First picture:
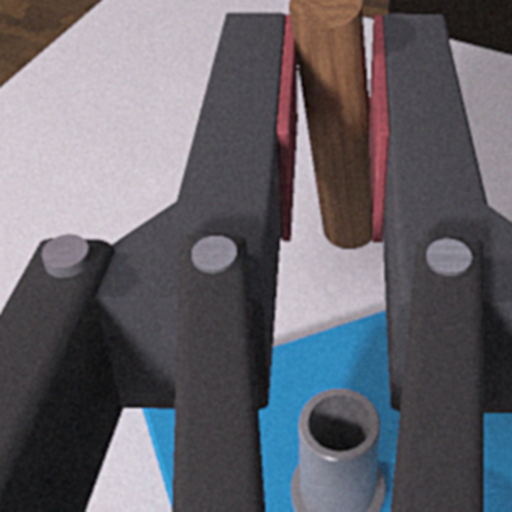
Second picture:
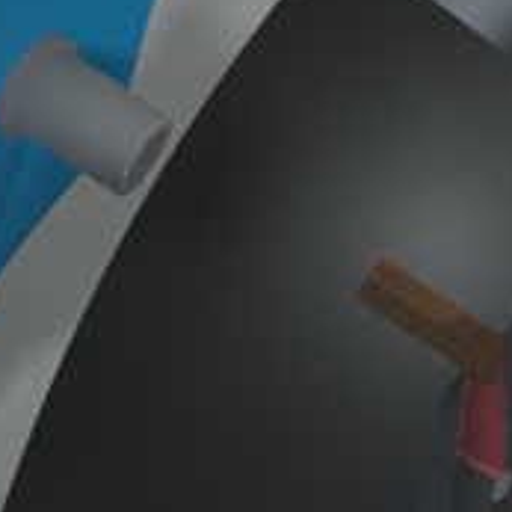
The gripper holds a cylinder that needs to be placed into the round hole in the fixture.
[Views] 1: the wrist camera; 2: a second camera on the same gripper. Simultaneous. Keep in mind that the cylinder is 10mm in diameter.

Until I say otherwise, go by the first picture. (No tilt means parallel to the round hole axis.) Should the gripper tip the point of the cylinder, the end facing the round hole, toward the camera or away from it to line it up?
Toward the camera

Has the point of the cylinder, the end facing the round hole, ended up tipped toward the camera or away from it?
Away from it

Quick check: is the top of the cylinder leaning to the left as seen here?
Yes.

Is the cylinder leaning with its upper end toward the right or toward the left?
Its upper end is leaning toward the left.

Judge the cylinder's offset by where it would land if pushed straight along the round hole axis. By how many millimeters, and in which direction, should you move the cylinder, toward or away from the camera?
10 mm toward the camera

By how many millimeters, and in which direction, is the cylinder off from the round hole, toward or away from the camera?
10 mm away from the camera

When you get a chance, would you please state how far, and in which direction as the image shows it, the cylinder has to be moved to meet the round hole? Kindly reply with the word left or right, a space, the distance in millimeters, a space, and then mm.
left 1 mm

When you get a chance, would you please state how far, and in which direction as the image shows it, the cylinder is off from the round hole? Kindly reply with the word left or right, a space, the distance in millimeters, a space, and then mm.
right 1 mm
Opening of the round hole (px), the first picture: (339, 422)
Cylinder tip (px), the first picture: (350, 225)
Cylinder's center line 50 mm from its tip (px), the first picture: (326, 15)
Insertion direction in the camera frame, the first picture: [-0.01, 0.76, 0.65]
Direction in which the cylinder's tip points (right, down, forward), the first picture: [0.08, 0.66, 0.75]
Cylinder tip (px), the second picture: (368, 276)
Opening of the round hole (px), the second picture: (146, 158)
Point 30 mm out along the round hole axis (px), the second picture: (283, 246)
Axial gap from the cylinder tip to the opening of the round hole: 47 mm
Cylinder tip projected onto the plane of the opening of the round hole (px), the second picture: (167, 144)
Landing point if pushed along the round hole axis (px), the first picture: (345, 381)

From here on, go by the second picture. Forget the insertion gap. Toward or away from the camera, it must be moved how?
Toward the camera

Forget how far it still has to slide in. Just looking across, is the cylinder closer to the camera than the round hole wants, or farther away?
farther away
